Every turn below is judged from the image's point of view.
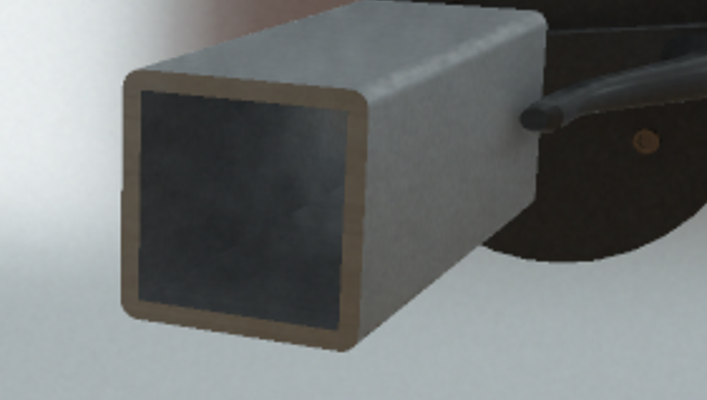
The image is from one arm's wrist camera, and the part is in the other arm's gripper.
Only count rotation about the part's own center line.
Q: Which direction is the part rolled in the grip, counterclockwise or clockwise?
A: Clockwise
